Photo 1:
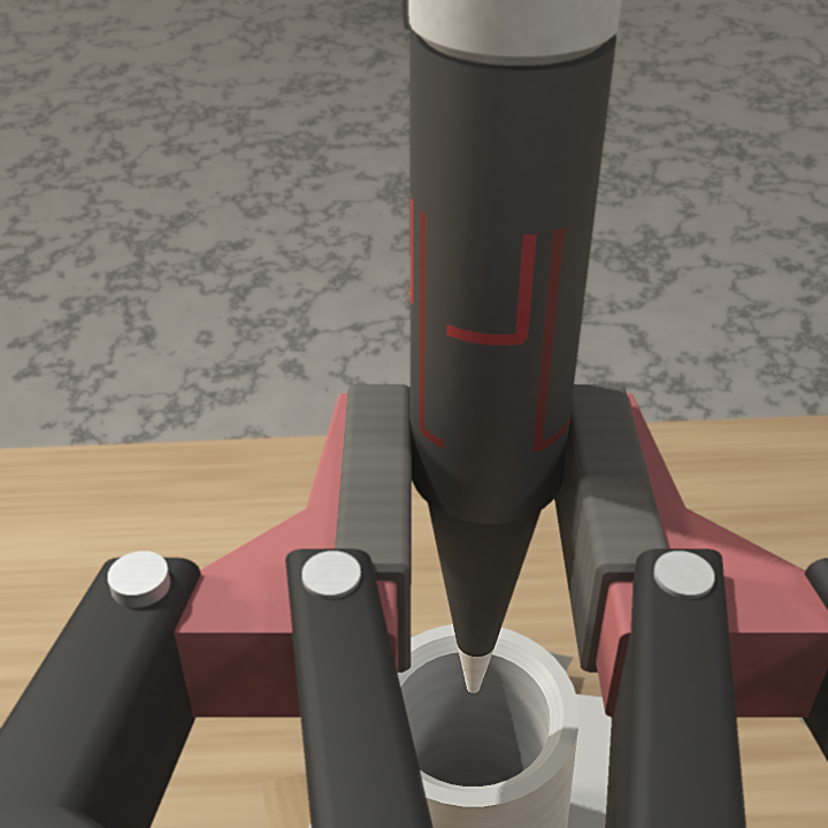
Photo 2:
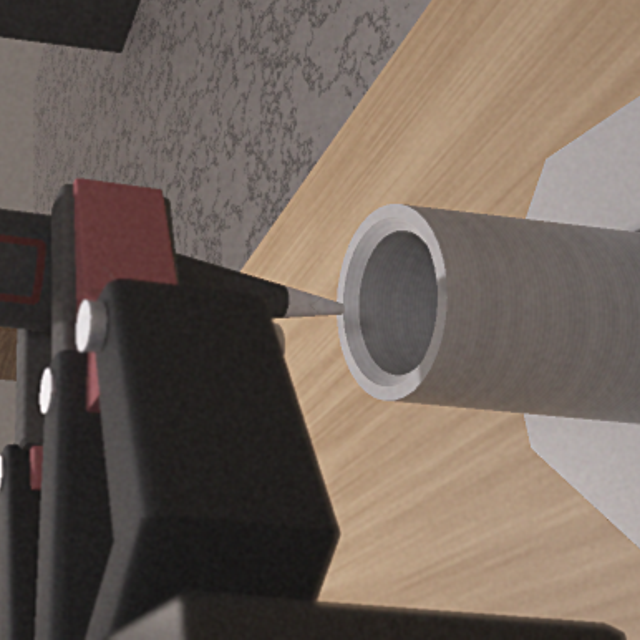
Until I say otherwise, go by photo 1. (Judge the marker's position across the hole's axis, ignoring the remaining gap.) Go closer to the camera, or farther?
Farther.

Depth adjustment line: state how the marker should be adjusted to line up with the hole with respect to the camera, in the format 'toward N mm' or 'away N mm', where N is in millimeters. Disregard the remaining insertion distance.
away 2.2 mm

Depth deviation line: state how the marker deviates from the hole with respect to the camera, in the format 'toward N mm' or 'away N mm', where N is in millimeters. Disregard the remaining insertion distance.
toward 2.2 mm

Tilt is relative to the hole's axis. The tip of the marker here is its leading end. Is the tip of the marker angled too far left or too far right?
Too far left

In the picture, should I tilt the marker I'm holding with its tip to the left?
No

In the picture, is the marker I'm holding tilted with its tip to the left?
Yes
